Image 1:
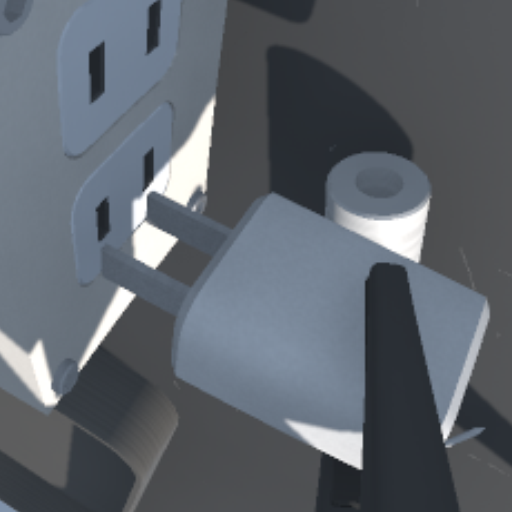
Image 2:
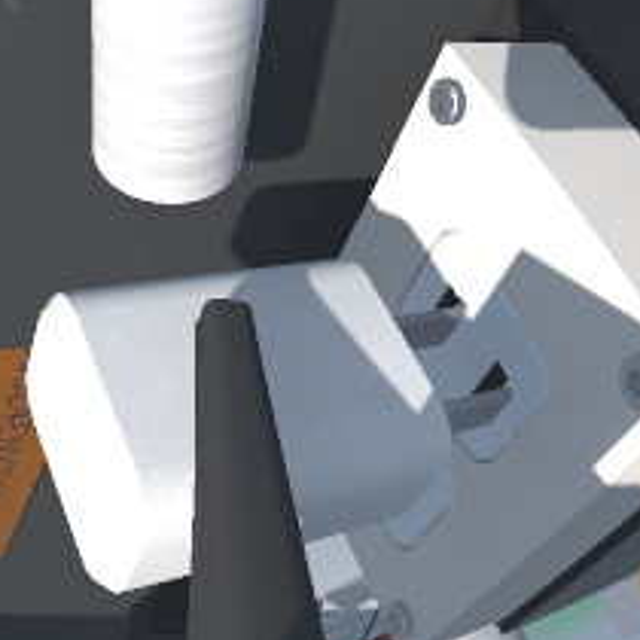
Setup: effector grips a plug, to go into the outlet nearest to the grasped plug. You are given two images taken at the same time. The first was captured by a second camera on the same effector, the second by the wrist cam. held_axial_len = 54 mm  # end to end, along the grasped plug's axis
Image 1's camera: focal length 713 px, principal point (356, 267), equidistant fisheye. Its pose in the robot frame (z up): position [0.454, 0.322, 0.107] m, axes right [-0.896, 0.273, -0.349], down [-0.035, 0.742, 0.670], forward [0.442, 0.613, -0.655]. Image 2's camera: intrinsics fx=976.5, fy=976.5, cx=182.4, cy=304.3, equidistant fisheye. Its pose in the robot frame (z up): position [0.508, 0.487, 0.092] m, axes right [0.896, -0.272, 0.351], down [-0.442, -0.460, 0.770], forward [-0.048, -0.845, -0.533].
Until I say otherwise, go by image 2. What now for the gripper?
Tilt the plug's back end 2.6° away from the camera, pivoting on its tip. Move the plug 2 mm up in the image and 5 mm away from the camera. Then slide it straight in.

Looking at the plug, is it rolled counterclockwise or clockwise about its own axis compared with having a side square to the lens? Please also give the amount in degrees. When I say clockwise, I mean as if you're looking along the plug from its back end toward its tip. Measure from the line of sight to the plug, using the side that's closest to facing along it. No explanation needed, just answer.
counterclockwise, 28.3°
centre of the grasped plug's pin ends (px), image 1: (125, 231)
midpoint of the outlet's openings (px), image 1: (126, 193)
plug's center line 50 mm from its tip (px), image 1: (424, 381)
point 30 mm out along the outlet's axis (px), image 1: (302, 274)
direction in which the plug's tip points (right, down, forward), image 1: [-0.90, -0.44, 0.04]
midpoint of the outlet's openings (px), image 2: (466, 348)
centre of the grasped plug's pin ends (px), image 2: (476, 364)
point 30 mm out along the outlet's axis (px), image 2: (269, 391)
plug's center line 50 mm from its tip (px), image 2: (108, 438)
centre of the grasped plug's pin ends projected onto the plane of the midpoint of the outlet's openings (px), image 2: (492, 360)
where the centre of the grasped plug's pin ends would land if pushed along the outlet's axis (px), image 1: (111, 224)

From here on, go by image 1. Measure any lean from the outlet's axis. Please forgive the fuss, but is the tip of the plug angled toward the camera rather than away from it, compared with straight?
Yes

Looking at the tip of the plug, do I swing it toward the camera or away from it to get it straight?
Away

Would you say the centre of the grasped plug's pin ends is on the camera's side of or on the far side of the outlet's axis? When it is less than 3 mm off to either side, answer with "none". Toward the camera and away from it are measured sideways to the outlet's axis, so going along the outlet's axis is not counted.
none
